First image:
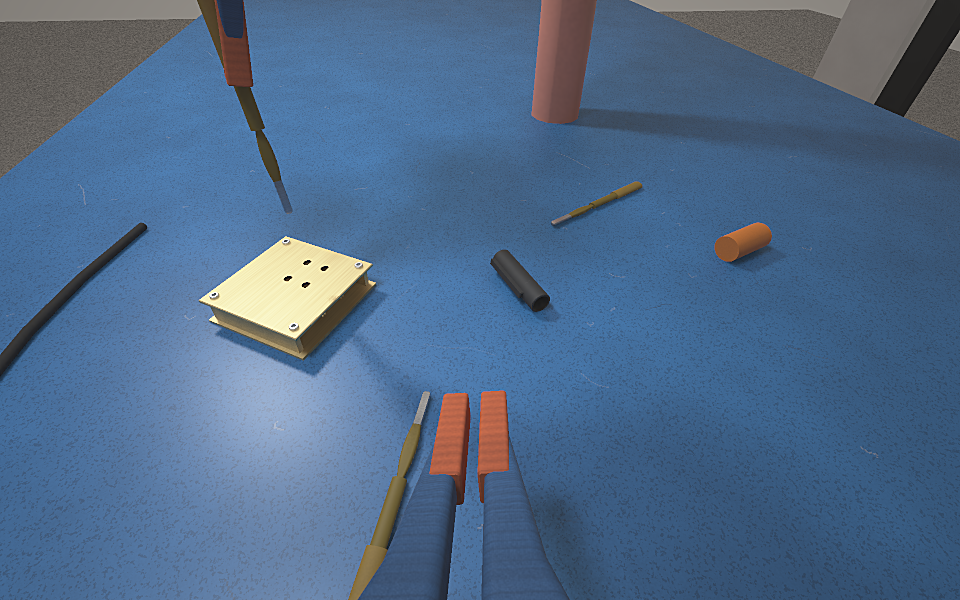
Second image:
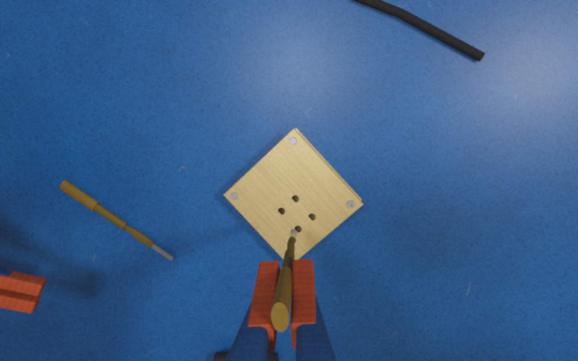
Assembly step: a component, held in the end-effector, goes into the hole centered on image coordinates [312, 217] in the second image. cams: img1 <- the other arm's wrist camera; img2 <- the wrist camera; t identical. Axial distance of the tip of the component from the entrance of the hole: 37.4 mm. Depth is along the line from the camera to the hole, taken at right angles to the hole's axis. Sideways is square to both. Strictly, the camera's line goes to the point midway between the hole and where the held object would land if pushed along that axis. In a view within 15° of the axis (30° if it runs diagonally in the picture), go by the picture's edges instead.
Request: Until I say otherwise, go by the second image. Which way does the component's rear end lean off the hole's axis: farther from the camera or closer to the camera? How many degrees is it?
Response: Closer, 5°

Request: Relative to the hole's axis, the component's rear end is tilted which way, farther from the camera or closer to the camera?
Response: Closer

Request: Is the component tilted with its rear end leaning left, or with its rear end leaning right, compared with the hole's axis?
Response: Right

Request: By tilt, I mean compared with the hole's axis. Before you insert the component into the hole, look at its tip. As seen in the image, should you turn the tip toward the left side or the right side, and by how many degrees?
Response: The right side, 3 degrees

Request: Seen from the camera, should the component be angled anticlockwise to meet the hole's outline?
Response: Yes

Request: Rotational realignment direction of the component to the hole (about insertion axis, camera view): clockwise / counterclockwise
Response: counterclockwise
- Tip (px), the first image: [289, 212]
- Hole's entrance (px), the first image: [307, 262]
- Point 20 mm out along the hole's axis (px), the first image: [298, 233]
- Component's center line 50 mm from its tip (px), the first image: [250, 109]
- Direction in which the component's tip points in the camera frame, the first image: [0.07, 0.77, 0.63]
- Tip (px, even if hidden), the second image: [293, 232]
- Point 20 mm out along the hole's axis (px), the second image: [309, 225]
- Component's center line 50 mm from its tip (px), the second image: [288, 262]
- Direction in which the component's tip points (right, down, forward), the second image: [0.05, -0.09, 0.99]
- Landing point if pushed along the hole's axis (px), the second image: [300, 214]
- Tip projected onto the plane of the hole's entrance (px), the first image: [306, 271]
